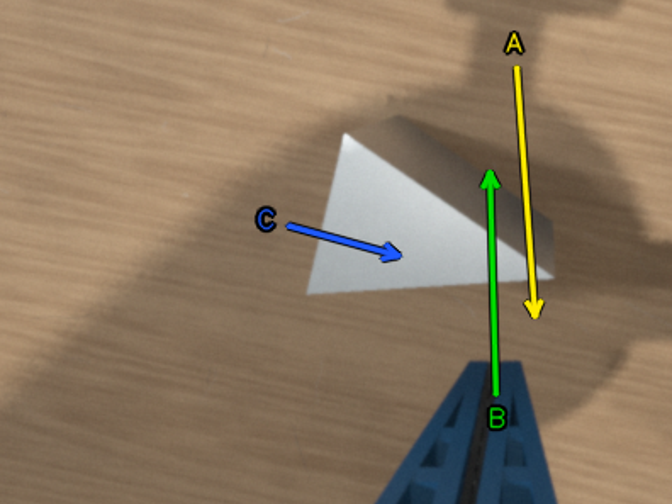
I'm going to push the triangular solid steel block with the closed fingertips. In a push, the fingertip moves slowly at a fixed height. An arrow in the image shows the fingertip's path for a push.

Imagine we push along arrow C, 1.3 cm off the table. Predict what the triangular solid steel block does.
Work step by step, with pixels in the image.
The push goes from (289, 226) to (398, 255).
In the image, it goes mostly right.
The center of mass is at (424, 210). Projected to the push's height, it's at (430, 202).
The push's line passes below the center of mass.
Pushing right, below the center of mass, turns it counterclockwise.
Answer: It slides, and turns counterclockwise by about 35° (seen from above).
